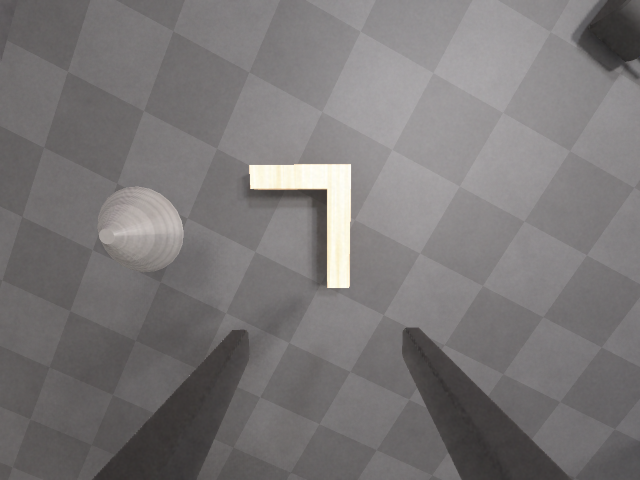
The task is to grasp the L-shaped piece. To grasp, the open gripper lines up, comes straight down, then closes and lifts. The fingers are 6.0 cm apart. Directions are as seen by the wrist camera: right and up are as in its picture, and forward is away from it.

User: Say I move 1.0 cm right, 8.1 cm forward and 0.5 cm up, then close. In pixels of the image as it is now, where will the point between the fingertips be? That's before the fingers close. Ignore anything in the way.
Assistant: [337, 289]

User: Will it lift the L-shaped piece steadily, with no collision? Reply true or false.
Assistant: false

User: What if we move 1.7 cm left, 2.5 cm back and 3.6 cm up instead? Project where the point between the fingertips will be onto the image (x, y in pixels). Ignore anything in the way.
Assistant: [268, 253]

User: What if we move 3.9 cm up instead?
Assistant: [325, 242]
